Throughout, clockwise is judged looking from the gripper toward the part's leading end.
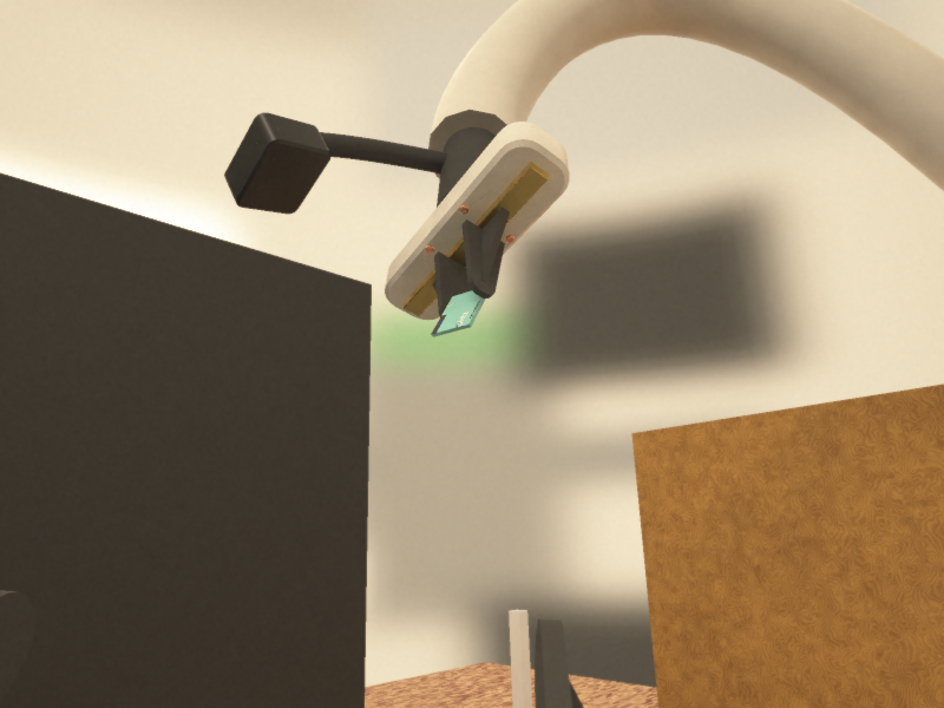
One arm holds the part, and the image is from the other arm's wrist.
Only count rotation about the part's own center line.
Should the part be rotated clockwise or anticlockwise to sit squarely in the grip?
clockwise
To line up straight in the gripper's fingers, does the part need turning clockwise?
yes
